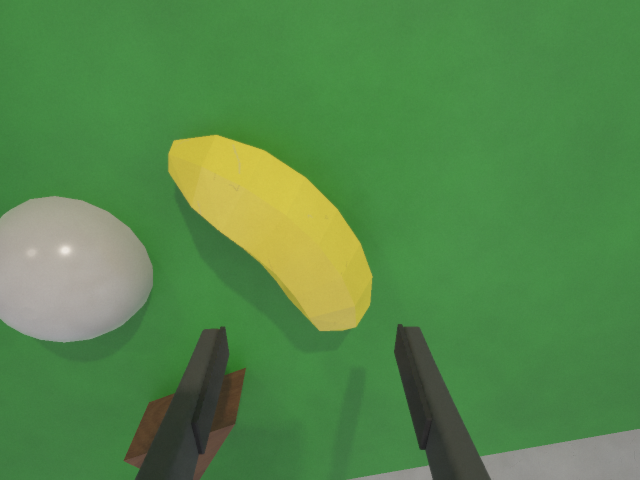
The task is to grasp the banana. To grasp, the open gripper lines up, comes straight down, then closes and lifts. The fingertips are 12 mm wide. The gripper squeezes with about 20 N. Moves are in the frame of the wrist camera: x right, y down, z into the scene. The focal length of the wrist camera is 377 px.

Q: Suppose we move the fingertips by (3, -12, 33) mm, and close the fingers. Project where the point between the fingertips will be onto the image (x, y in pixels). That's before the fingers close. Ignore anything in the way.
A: (321, 290)

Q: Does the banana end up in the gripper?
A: Yes

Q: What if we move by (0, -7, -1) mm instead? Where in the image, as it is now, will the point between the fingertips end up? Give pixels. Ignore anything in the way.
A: (311, 319)

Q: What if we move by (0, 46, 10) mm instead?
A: (312, 461)
